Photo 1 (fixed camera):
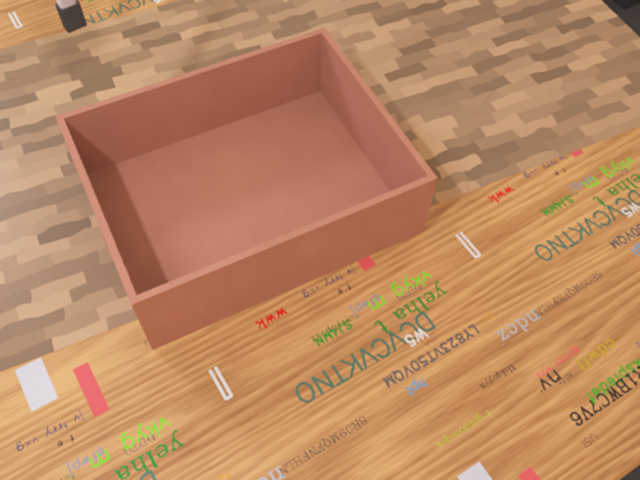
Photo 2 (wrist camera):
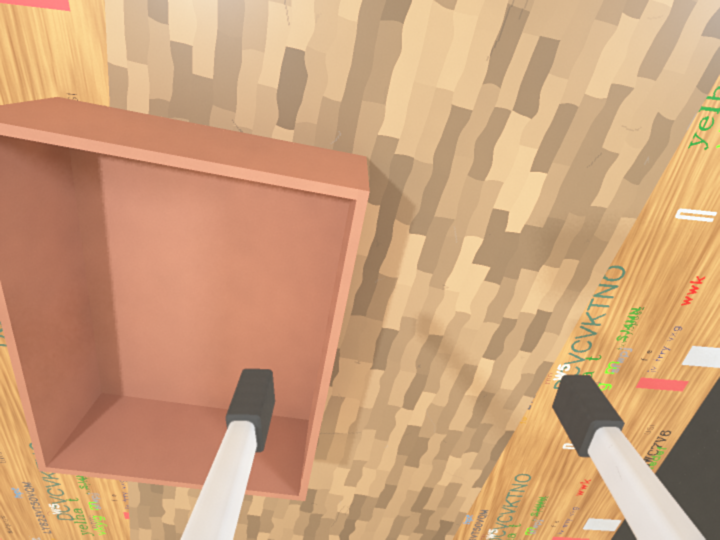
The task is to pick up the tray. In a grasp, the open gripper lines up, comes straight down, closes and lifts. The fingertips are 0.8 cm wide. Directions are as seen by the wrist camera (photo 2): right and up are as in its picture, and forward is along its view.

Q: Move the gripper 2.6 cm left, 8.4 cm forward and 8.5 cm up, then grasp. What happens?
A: A finger hits the tray on the way in.

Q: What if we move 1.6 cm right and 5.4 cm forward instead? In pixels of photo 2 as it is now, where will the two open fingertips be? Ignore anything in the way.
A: [350, 343] and [529, 347]

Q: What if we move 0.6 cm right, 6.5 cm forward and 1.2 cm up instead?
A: [323, 308] and [490, 311]

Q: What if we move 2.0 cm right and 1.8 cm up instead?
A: [362, 309] and [642, 315]

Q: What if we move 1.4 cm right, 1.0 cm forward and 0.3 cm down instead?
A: [336, 385] and [589, 389]

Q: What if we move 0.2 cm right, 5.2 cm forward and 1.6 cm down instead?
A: [309, 389] and [491, 392]

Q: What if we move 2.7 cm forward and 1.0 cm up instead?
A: [293, 326] and [512, 331]

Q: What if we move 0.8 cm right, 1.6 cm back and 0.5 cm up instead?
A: [296, 382] and [635, 388]

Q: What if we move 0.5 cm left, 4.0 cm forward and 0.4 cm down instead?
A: [285, 363] and [484, 367]
